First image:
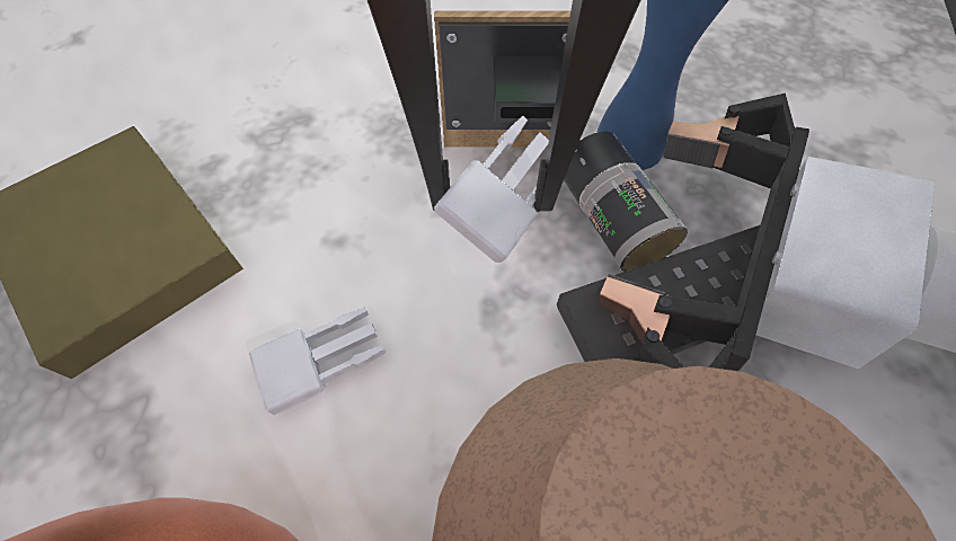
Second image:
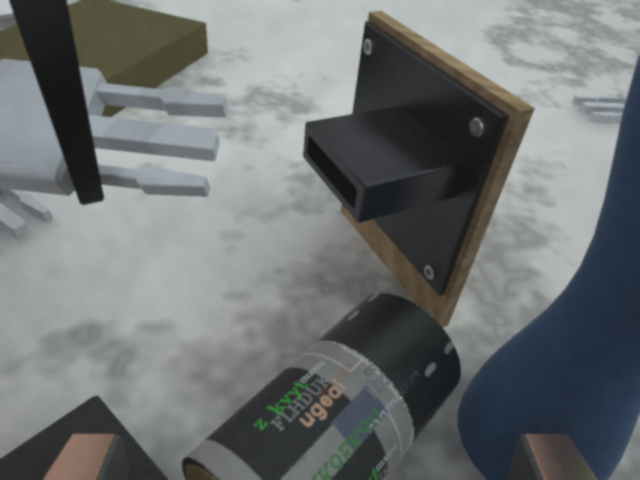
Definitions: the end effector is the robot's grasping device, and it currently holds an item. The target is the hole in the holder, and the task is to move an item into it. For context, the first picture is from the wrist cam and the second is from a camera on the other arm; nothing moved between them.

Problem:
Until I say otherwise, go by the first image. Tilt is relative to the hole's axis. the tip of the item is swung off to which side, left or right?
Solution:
right
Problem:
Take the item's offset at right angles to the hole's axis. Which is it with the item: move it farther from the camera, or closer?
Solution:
Move it farther from the camera, 13.4 mm.
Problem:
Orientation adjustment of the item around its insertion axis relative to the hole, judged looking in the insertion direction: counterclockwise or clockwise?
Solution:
counterclockwise
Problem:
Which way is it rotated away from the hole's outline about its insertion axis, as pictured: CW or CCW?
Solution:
CW
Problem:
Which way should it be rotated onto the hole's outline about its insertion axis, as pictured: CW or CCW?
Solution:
CCW
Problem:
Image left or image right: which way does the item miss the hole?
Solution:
Image right
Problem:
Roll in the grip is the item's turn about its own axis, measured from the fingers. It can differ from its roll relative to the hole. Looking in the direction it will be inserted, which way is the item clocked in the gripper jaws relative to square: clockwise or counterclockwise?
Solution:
Clockwise
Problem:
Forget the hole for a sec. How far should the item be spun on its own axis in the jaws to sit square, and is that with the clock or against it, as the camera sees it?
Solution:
25 degrees against the clock
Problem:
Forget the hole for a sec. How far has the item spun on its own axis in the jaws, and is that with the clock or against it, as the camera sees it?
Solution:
25 degrees with the clock
